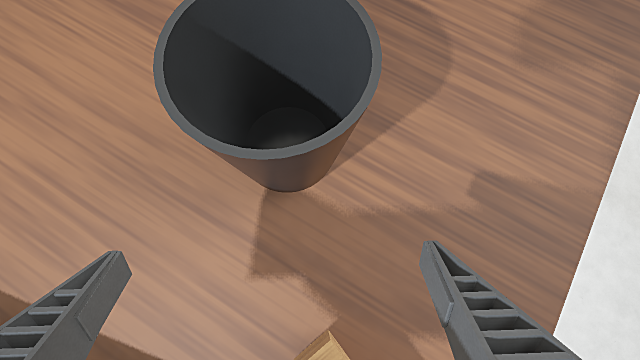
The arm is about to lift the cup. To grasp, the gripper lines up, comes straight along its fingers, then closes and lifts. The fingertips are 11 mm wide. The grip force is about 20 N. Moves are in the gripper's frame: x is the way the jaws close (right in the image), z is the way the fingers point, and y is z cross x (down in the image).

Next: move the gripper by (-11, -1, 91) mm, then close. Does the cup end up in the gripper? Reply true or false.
true

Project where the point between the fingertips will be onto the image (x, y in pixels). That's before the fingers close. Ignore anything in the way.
(268, 140)
